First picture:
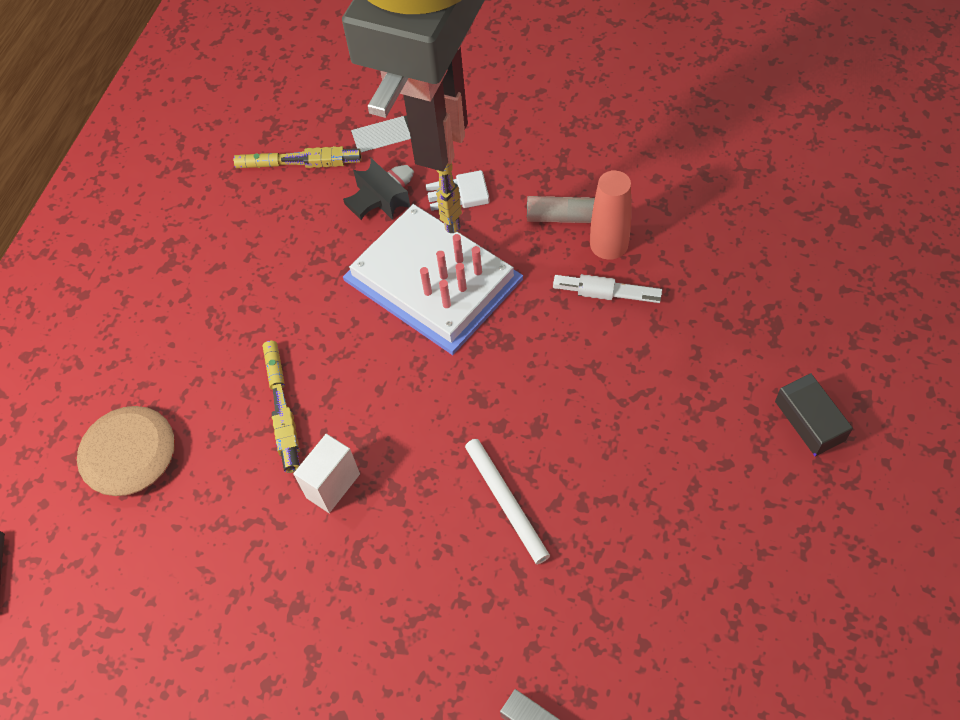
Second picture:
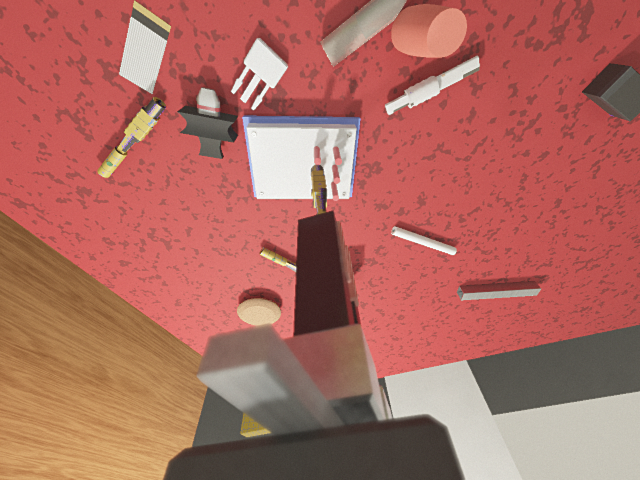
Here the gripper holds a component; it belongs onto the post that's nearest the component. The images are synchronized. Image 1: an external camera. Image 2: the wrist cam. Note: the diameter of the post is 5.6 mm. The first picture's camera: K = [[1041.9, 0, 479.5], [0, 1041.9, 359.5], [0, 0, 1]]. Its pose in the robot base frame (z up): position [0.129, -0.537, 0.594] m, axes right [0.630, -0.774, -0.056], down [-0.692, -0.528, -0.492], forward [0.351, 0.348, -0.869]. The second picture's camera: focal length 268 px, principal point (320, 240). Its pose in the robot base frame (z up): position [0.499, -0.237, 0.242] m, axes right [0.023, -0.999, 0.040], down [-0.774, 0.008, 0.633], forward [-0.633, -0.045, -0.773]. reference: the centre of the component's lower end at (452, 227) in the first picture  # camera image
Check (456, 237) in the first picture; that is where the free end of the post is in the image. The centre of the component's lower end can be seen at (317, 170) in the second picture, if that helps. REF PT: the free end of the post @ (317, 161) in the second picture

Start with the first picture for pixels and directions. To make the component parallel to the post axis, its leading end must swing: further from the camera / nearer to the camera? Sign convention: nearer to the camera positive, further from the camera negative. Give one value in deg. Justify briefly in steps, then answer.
If it were straight, the component would be seen about 37° from end-on
It's seen about 35° from end-on
Its tail end leans 37 - 35 = 2° nearer to the camera, so its leading end points further from the camera
=> 2
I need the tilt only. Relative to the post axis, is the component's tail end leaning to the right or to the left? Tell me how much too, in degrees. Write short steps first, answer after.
Leading end at (452, 227)
50 mm back along its center line: (445, 179)
If it were straight, that would be at (446, 177)
The difference has a component of 0.3 px to the left
At about 1.67 px/mm, that's 0.3 / 1.67 = 0.2 mm
Its tail end leans asin(0.2 / 50) = 0° that way
=> 0°
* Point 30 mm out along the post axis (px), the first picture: (452, 209)
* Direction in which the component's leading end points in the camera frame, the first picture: [0.06, 0.47, 0.88]
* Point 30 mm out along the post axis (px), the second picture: (318, 179)
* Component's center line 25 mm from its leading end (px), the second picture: (319, 187)
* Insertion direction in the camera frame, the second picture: [-0.04, -0.63, 0.77]
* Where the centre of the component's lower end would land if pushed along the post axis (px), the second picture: (316, 163)
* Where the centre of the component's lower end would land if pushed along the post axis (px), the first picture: (454, 238)
